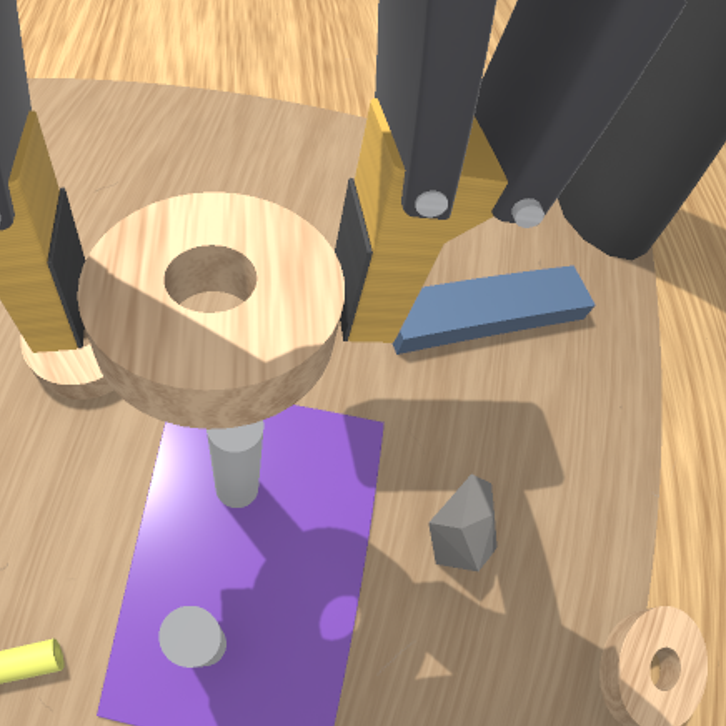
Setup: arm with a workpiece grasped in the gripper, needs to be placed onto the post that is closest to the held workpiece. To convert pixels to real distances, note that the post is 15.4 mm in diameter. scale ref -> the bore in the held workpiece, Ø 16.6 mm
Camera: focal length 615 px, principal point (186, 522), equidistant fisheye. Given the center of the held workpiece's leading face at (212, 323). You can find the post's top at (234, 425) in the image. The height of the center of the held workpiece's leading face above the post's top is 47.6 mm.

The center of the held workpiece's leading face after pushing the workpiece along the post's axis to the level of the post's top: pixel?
(221, 416)

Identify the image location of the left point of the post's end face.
(206, 426)

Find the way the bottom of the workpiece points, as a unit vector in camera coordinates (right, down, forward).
[0.07, 0.33, 0.94]

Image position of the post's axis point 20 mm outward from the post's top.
(233, 393)

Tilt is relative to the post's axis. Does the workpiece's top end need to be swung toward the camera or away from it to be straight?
The top end needs to be swung toward the camera.

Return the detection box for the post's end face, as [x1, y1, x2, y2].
[206, 398, 263, 452]

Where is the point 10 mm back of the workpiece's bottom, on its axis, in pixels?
(211, 290)

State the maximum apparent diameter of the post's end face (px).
58

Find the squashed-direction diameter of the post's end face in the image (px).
53

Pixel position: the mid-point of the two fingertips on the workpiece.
(211, 304)

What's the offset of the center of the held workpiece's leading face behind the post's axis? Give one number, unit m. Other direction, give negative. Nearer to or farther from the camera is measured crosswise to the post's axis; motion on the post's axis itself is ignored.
+0.0027

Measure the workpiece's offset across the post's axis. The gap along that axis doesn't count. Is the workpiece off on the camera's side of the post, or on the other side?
the other side

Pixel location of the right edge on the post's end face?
(263, 423)

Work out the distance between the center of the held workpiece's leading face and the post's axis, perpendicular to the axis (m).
0.0044
